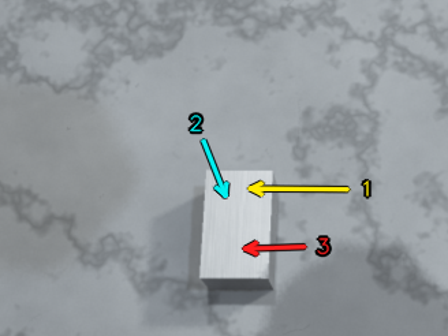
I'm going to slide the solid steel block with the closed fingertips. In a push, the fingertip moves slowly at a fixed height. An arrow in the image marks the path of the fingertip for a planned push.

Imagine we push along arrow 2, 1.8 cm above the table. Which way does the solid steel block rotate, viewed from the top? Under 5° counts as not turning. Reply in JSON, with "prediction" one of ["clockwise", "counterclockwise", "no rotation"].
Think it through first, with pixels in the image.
The push goes from [203, 140] to [225, 195].
In the image, it goes mostly down.
The center of mass is at [240, 230].
The push's line passes through the center of mass.
Pushing down, through the center of mass, slides it with almost no turn.
Answer: {"prediction": "no rotation"}
